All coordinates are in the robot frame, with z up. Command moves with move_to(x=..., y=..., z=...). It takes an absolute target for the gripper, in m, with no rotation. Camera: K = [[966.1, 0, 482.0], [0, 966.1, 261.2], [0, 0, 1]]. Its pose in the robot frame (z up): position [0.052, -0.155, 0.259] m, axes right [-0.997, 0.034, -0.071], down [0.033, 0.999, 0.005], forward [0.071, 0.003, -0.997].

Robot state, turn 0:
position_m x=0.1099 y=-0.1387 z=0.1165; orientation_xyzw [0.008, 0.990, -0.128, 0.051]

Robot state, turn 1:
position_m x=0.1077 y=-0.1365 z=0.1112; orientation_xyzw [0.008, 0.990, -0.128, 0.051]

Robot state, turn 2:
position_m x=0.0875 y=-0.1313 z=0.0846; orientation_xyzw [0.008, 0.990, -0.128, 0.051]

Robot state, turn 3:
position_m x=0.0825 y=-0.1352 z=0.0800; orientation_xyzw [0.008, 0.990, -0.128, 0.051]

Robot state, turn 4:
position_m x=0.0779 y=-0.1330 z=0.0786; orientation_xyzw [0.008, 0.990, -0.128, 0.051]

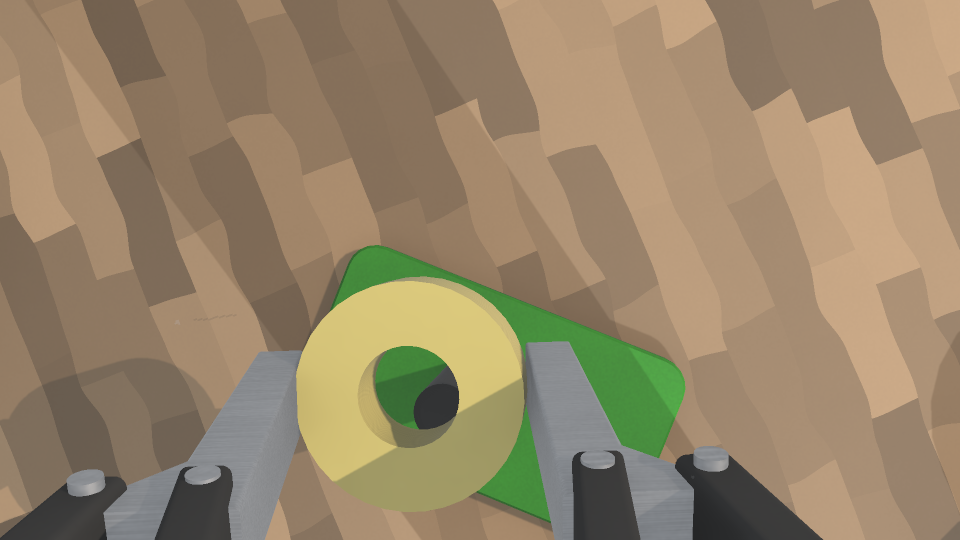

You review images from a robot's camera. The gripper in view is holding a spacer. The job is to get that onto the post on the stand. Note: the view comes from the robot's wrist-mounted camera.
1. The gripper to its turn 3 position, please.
move_to(x=0.0825, y=-0.1352, z=0.0800)
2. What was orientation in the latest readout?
[0.008, 0.990, -0.128, 0.051]
